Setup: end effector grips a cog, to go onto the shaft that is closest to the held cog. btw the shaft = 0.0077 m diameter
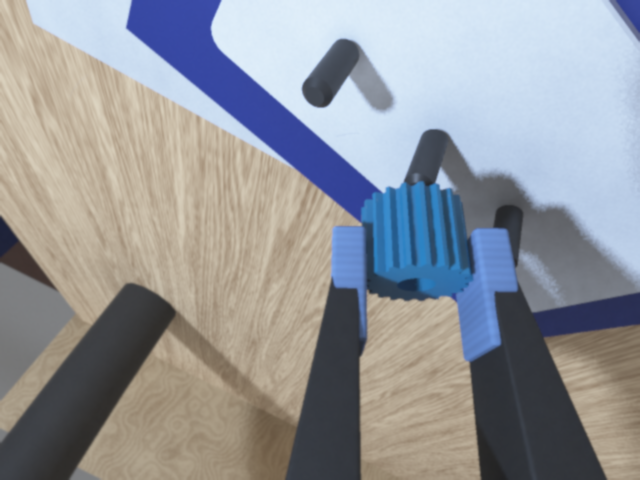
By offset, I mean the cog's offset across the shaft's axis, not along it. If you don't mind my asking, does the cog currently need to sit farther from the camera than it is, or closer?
farther
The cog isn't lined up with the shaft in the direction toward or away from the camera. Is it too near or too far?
Too near
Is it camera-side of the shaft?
Yes.
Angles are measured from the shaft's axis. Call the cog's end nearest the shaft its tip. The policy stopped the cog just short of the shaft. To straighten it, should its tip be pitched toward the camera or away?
Its tip should be pitched away from the camera.
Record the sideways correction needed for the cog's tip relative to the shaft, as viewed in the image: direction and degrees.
Right, 19.7°
